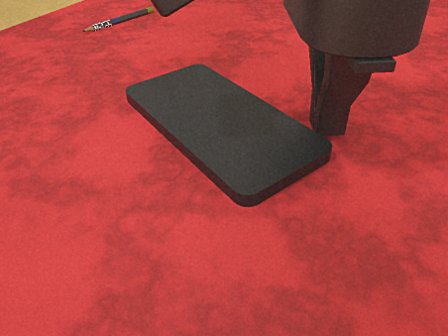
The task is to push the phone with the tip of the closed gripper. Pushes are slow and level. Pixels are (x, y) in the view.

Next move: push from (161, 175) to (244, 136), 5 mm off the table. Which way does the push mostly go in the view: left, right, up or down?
right

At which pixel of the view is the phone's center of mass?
(217, 119)

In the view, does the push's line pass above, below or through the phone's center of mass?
Below it

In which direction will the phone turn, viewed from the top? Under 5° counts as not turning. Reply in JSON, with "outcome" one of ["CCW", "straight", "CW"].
{"outcome": "CCW"}
